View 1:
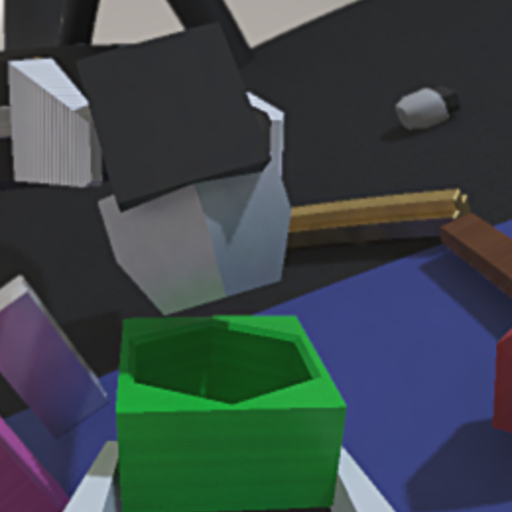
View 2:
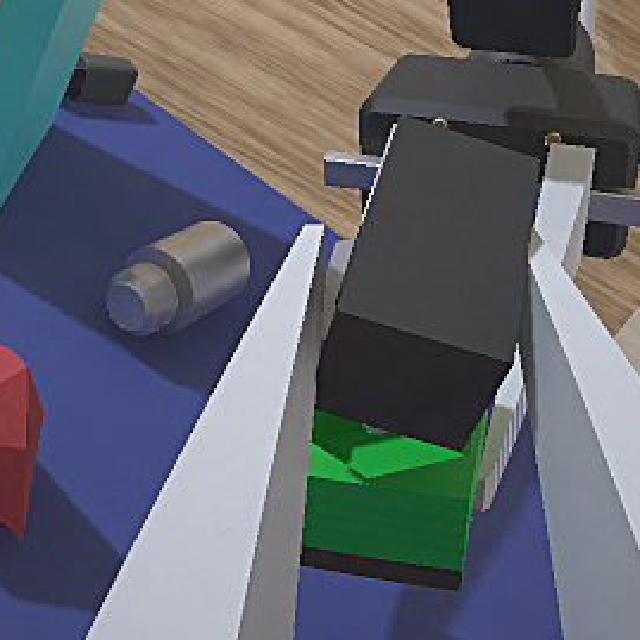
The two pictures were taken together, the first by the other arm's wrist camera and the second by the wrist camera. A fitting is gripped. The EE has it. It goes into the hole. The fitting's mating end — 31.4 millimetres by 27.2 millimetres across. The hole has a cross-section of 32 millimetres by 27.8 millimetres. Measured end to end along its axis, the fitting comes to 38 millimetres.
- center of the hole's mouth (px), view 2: (388, 409)
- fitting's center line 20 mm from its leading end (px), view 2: (415, 308)
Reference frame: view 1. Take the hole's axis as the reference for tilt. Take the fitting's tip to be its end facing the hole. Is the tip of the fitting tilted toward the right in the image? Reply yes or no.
yes
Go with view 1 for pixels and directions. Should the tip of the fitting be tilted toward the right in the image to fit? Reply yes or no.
no
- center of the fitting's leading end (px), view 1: (219, 297)
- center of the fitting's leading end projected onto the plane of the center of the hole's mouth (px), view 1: (218, 349)
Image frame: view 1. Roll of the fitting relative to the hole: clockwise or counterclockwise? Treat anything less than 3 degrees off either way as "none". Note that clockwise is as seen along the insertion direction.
none
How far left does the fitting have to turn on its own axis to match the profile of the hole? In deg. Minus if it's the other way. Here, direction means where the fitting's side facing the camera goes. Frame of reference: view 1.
2
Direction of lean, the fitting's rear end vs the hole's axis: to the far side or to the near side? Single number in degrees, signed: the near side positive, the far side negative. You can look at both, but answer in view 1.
-18
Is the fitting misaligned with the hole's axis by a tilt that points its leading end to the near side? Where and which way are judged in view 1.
yes
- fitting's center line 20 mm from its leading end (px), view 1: (182, 180)
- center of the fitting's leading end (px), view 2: (385, 376)
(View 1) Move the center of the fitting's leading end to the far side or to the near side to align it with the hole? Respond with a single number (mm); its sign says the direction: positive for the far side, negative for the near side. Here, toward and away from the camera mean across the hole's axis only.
-2.7
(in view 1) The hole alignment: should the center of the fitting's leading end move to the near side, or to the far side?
near side
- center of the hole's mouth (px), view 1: (220, 355)
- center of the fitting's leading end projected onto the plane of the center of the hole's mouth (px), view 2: (384, 419)
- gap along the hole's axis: 9.0 mm
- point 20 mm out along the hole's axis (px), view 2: (389, 311)
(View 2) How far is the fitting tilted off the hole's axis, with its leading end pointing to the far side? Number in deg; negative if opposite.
22
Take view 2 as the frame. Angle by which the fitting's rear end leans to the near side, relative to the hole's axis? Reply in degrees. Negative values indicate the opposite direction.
22
